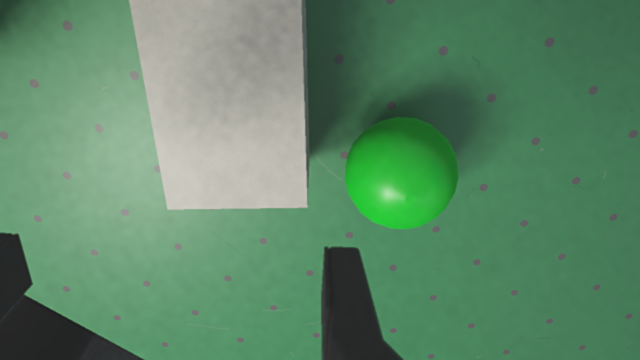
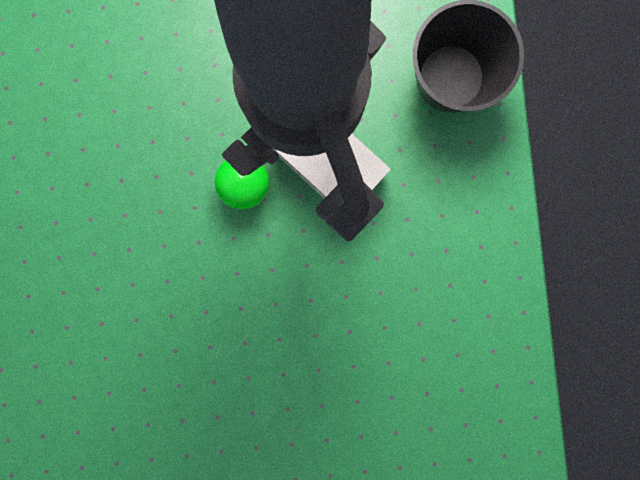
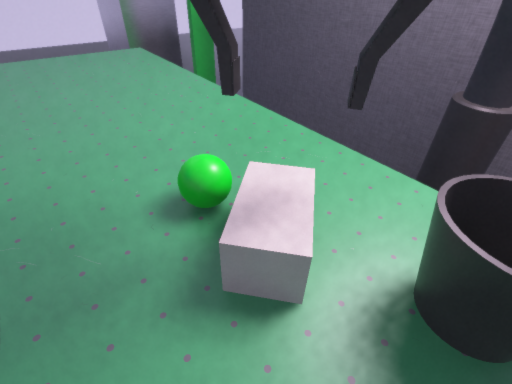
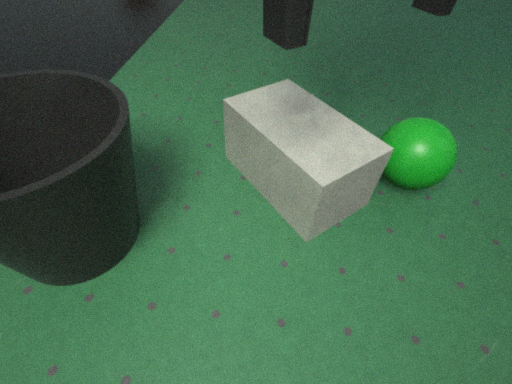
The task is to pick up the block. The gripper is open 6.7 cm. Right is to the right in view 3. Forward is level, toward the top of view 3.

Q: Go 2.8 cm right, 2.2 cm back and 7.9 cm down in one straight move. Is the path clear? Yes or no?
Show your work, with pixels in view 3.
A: Path of the gripper's tip: (290, 98) to (322, 220)
Height above the table: 10.4 cm to 2.5 cm
After 6.6 cm, a finger hits the block at (264, 191).
Answer: No
